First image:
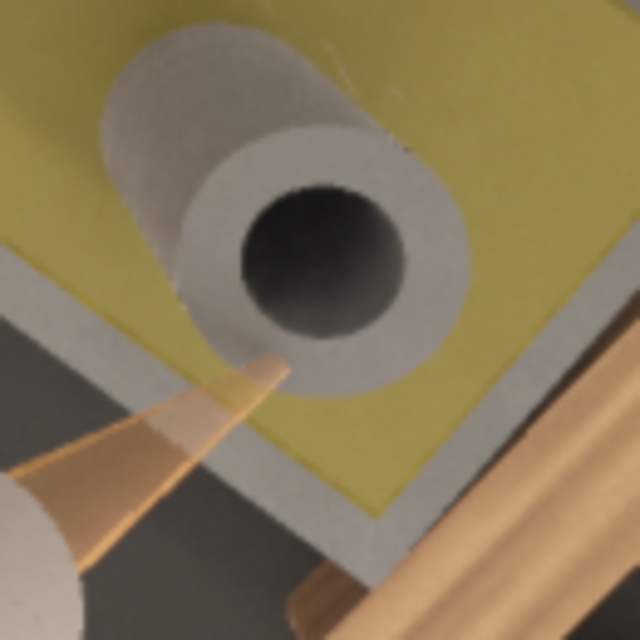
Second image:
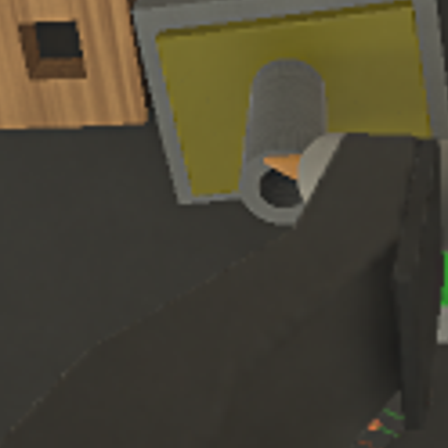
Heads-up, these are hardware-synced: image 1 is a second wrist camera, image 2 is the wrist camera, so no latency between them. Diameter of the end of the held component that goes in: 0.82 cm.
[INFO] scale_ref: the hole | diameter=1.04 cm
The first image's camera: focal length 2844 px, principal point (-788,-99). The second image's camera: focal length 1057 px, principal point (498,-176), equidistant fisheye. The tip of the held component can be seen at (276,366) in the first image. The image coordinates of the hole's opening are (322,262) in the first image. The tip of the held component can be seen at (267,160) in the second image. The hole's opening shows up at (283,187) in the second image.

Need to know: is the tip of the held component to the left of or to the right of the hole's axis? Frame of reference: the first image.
left
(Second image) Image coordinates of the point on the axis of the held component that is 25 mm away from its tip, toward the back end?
(305,168)
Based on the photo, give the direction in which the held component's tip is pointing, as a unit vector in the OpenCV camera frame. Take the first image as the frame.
[0.68, -0.16, 0.72]
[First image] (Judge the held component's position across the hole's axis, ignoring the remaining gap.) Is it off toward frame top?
No
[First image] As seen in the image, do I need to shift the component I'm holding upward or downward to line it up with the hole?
upward
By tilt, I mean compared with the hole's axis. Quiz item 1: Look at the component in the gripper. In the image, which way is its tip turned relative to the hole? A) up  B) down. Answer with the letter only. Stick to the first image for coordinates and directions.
A
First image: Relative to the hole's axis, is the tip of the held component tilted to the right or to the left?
right
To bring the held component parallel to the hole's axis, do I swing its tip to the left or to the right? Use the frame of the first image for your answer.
left
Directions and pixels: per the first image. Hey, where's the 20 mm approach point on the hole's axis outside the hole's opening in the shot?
(386,340)
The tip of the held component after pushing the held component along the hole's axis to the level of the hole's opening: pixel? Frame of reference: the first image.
(275,363)
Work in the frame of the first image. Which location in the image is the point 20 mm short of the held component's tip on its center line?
(143,455)
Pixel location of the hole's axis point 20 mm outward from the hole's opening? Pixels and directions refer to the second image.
(281,241)
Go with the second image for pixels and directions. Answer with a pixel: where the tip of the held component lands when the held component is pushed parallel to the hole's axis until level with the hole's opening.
(268,159)
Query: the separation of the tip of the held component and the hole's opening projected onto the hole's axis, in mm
1
